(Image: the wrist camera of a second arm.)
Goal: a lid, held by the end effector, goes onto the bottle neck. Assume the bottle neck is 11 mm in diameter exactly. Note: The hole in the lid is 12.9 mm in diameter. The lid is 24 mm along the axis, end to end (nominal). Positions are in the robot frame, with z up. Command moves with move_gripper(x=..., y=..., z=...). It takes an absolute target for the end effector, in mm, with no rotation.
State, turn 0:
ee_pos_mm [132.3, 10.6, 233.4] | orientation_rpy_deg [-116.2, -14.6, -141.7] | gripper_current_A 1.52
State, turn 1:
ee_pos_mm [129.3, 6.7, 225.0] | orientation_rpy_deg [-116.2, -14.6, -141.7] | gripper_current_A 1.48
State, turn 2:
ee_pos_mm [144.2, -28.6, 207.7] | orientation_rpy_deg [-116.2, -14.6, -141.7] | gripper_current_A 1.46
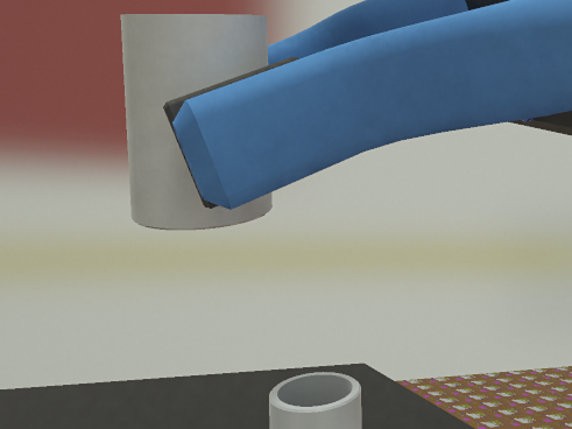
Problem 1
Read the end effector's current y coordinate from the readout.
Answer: -28.6
